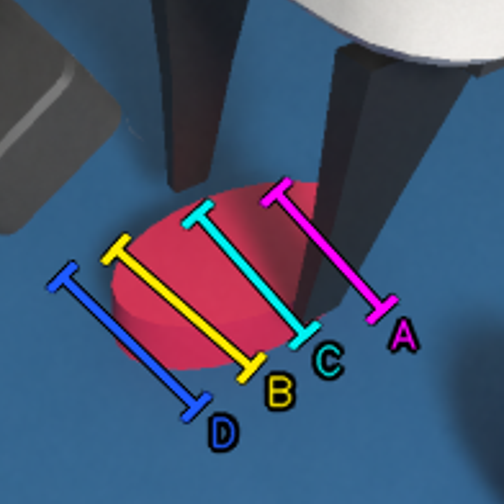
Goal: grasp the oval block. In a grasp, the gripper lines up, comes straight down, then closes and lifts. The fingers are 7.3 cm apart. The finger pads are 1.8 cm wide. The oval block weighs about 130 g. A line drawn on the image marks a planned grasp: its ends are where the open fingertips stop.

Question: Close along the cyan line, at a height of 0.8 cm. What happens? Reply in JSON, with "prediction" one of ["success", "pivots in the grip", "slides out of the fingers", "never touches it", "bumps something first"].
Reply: {"prediction": "success"}
